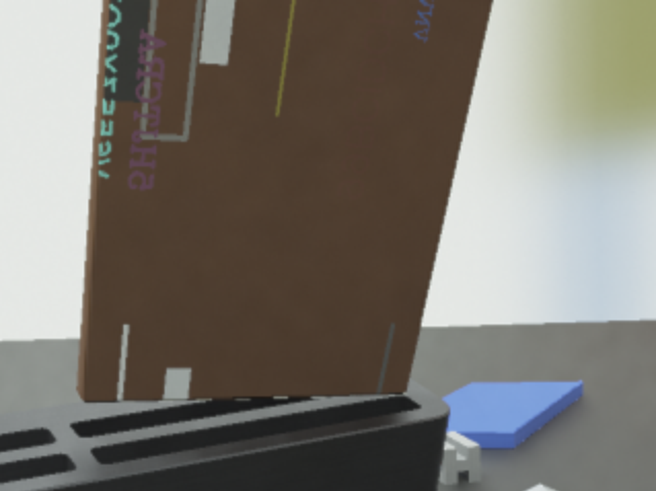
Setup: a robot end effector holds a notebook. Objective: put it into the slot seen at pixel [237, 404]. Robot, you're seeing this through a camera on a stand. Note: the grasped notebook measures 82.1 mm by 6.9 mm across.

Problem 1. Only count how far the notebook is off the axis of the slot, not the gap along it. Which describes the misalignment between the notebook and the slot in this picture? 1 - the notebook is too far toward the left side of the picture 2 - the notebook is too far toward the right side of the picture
2
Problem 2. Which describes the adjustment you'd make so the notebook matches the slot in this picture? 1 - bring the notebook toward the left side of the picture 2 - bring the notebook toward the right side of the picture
1
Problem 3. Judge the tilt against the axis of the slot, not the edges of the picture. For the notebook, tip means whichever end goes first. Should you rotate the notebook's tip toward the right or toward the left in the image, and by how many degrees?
Toward the right, 4°
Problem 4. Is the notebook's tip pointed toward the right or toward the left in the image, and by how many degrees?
Toward the left, 4°
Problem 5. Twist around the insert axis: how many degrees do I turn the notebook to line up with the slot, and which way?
6°, counterclockwise
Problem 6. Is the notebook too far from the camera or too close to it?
Too close to the camera, by 5 mm.
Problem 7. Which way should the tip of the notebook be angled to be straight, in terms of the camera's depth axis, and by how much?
Away from the camera, 2°
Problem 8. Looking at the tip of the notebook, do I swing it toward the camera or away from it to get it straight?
Away
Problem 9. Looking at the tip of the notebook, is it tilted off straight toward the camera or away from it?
Toward
